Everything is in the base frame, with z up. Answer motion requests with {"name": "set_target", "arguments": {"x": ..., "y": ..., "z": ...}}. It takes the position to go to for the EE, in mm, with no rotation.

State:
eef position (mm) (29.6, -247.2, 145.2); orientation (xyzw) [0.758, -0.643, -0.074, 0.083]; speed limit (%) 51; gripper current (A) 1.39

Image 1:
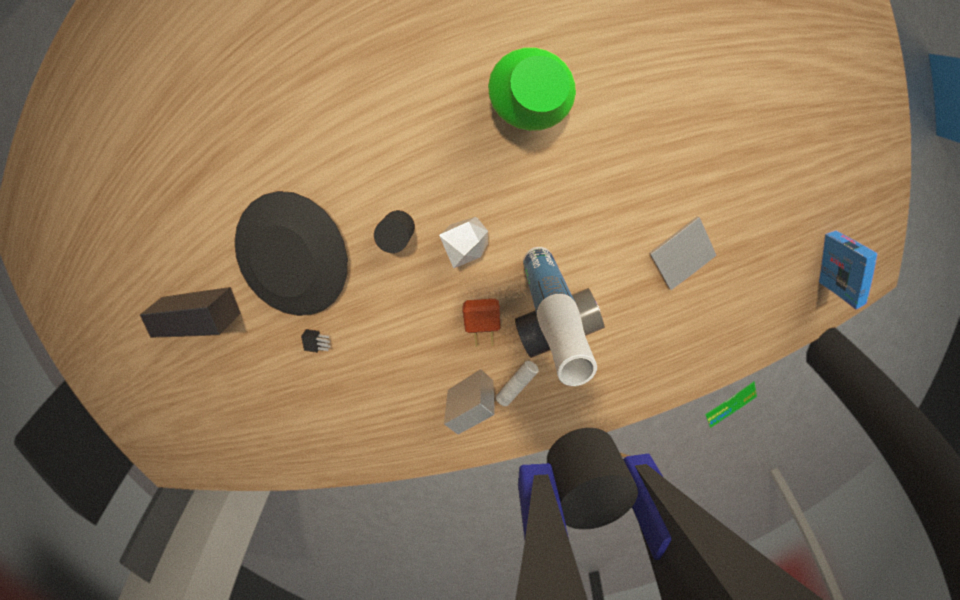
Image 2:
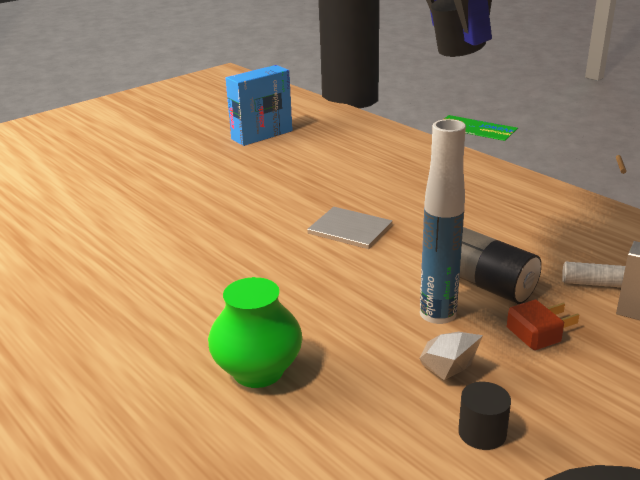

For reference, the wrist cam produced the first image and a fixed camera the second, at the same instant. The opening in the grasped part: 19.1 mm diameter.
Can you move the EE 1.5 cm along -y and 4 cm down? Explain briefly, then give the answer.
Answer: Now at (29.6, -247.2, 145.2)
Move by (0.0, -15.0, -40.0)
x: 29.6 + 0.0 = 29.6
y: -247.2 - 15.0 = -262.2
z: 145.2 - 40.0 = 105.2
=> {"name": "set_target", "arguments": {"x": 29.6, "y": -262.2, "z": 105.2}}
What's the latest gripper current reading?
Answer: 1.39 A
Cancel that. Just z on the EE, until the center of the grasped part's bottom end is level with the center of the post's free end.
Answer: {"name": "set_target", "arguments": {"x": 29.6, "y": -247.2, "z": 100.4}}
